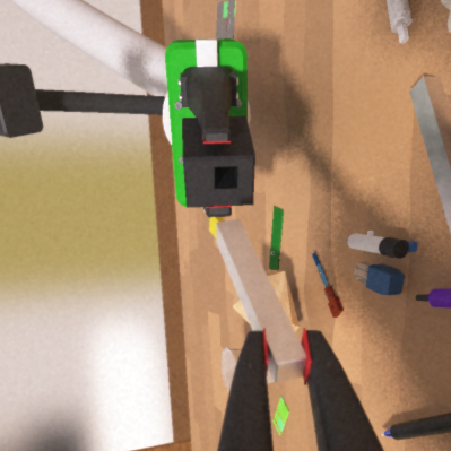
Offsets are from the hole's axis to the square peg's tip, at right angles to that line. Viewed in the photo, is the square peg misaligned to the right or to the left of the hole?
Left
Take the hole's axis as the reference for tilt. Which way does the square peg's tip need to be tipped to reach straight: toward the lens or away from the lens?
Away from the lens, by 2°.
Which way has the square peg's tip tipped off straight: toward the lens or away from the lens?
Toward the lens, by 2°.
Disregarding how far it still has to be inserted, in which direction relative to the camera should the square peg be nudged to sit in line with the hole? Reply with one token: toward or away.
toward
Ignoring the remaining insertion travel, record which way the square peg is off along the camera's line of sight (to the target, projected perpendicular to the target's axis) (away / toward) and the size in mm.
Away, 8 mm
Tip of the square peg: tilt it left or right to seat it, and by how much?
Right by 10°
